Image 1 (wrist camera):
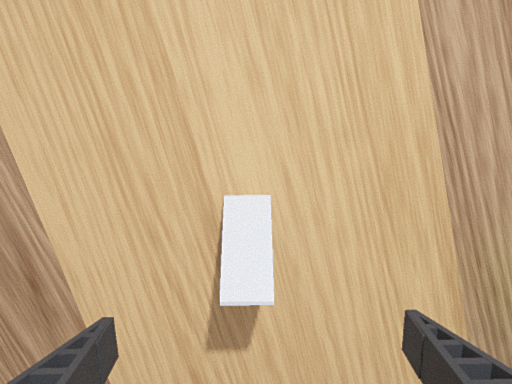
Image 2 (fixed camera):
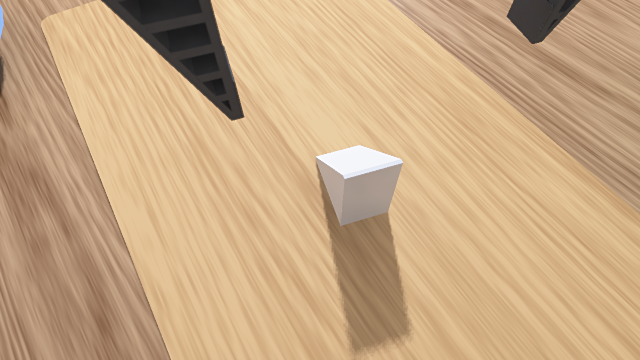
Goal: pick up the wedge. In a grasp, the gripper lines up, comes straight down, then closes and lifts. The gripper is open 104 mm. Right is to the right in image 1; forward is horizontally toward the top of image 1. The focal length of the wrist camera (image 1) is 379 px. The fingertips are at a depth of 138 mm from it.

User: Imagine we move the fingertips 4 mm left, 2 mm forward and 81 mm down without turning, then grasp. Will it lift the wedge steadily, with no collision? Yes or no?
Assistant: Yes

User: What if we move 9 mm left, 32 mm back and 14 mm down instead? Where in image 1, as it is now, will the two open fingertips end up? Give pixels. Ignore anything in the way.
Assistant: [112, 383] and [361, 377]

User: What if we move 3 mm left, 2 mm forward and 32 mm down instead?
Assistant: [134, 288] and [368, 283]

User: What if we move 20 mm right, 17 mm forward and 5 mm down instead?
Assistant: [171, 286] and [455, 279]

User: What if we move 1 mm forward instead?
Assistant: [116, 335] and [403, 328]

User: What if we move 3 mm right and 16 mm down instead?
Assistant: [137, 312] and [395, 306]

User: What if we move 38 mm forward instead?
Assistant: [105, 237] and [412, 230]
